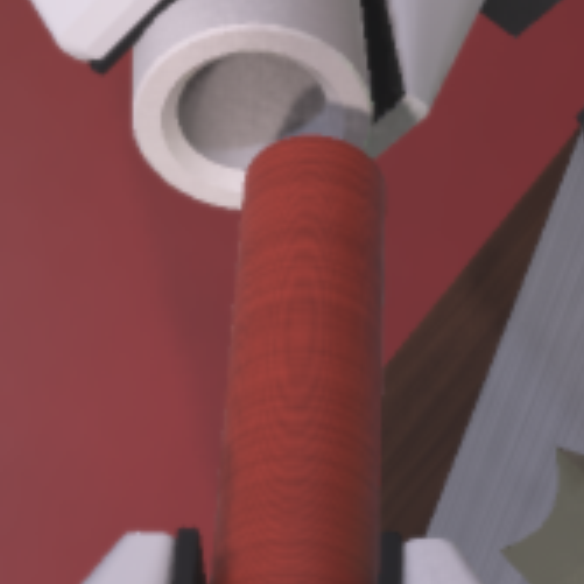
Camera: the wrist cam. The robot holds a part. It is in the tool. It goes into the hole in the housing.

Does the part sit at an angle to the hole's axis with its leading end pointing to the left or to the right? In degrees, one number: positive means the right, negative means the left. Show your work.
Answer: Leading end at (315, 189)
30 mm back along its center line: (302, 431)
If it were straight, that would be at (334, 430)
The difference has a component of 32.0 px to the left
At about 11.26 px/mm, that's 32.0 / 11.26 = 2.8 mm
Its rear end leans asin(2.8 / 30) = 5° that way, so its leading end points to the right
So: 5

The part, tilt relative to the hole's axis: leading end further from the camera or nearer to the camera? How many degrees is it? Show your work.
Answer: Leading end at (315, 189)
30 mm back along its center line: (302, 431)
If it were straight, that would be at (334, 430)
The difference has a component of 0.2 px nearer to the camera
At about 6.94 px/mm, that's 0.2 / 6.94 = 0.0 mm
Its rear end leans asin(0.0 / 30) = 0° that way
So: 0°
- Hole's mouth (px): (253, 125)
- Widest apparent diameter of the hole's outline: 152 px
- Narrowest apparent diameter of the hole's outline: 117 px
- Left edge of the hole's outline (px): (177, 128)
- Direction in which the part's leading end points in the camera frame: [0.00, -0.85, 0.53]
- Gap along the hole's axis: 9.7 mm
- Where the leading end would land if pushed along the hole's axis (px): (309, 121)
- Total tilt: 5°
